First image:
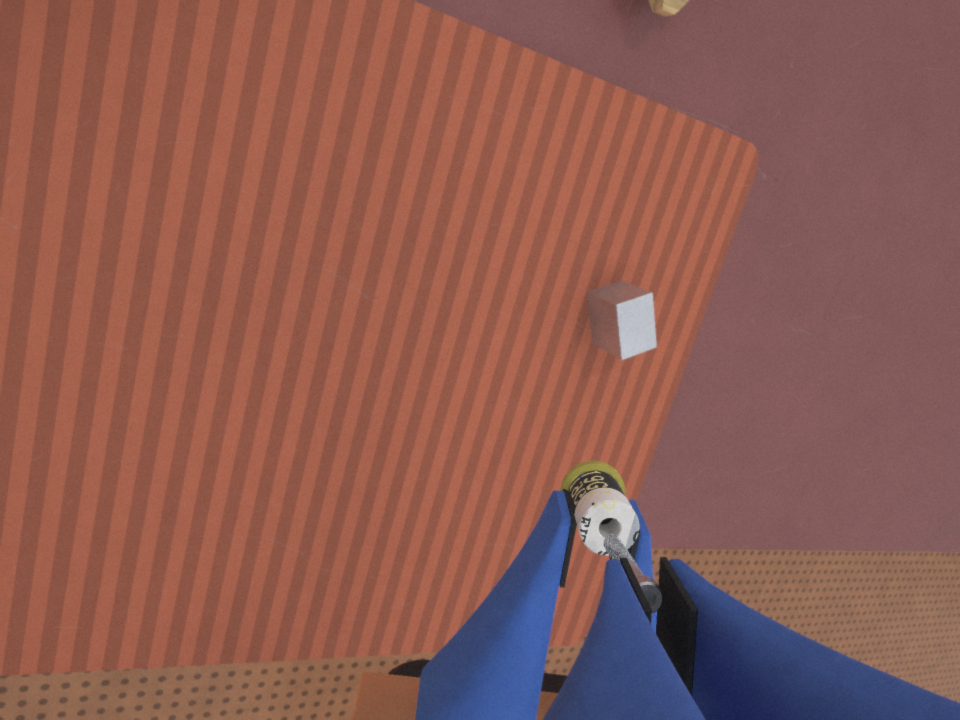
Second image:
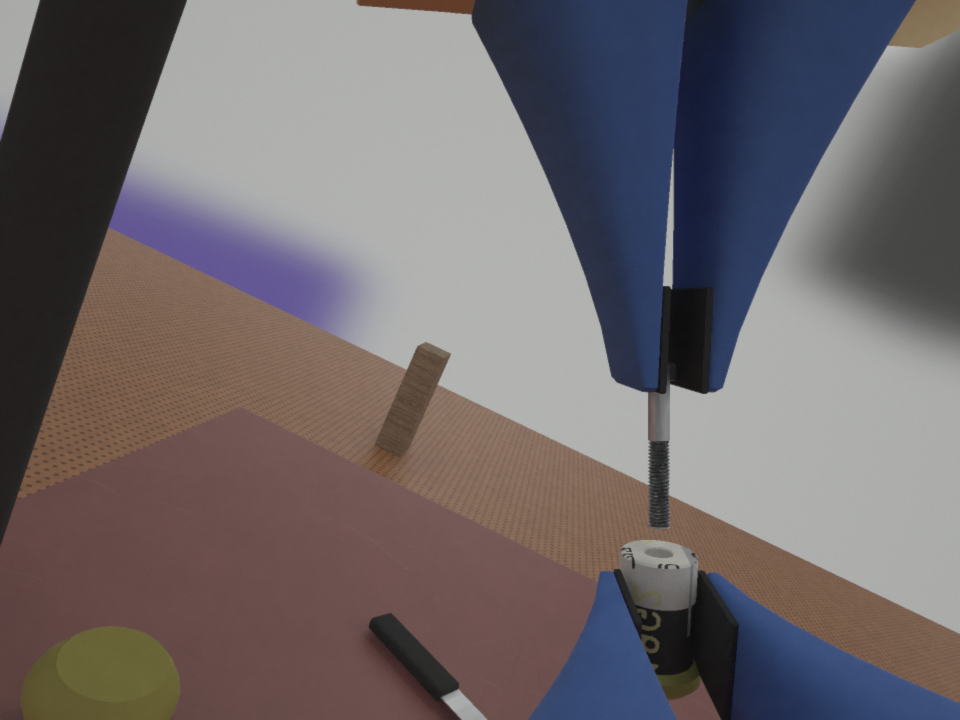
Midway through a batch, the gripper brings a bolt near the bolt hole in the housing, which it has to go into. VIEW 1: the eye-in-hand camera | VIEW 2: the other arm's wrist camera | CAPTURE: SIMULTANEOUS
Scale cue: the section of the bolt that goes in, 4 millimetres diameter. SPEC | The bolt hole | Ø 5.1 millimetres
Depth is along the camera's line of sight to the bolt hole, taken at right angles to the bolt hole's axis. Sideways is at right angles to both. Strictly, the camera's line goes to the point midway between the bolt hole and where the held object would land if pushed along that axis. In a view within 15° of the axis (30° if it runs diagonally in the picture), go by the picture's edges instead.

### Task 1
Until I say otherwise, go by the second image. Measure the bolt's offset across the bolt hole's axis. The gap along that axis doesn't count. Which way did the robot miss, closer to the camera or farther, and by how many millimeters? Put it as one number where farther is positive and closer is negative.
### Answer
-1 mm

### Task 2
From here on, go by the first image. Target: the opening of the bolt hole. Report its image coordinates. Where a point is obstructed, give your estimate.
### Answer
[609, 528]

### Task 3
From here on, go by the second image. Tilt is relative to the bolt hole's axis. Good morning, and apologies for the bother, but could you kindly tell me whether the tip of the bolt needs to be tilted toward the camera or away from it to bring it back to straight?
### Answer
Away

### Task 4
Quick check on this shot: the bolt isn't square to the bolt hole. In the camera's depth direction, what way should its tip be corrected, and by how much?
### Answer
Away from the camera, 6°

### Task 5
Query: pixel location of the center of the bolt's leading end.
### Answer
[658, 527]

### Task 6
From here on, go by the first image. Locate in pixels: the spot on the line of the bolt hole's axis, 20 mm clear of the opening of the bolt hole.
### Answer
[630, 571]

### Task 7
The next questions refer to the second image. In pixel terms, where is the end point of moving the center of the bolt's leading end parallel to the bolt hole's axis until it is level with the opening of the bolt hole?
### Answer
[657, 554]

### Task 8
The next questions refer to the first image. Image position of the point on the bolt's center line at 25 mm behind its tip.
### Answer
[640, 588]

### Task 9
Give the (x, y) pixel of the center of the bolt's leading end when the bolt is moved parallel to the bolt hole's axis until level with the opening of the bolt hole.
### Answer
[607, 532]

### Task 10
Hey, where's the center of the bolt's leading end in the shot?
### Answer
[611, 542]

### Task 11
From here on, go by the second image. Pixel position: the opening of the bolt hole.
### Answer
[658, 552]

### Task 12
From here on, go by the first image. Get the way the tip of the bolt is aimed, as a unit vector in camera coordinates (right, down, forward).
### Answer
[-0.02, -0.07, 1.00]

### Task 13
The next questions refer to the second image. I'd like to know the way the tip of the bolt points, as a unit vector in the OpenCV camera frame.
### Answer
[-0.01, 1.00, -0.03]

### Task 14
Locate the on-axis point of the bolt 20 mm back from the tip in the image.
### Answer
[658, 416]

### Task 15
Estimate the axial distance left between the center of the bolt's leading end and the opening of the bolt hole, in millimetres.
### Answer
5 mm

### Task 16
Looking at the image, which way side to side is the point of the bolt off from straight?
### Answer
Right

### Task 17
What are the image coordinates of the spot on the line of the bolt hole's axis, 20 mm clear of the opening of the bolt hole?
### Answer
[663, 444]

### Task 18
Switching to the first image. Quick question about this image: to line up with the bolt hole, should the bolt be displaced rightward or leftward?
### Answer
It should be displaced rightward.
